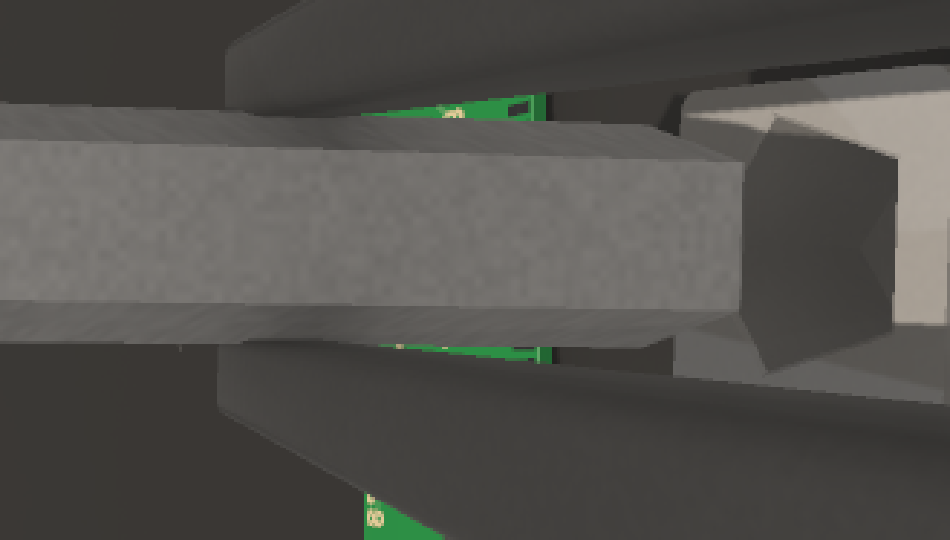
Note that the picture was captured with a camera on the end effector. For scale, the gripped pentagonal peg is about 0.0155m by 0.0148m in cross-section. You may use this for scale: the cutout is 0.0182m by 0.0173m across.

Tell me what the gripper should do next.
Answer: It's lined up and straight, so slide it straight in.

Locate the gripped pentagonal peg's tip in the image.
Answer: [681, 236]

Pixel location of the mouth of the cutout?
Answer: [799, 244]

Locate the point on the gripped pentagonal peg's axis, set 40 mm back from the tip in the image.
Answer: [129, 224]

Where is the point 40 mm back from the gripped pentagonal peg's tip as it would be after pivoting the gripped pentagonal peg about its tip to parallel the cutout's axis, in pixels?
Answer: [130, 222]

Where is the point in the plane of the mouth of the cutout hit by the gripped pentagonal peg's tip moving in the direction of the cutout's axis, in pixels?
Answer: [806, 240]

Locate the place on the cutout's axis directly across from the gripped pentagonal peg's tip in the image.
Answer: [675, 241]

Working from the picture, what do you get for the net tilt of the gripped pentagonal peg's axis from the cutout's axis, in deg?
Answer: 0.3 degrees
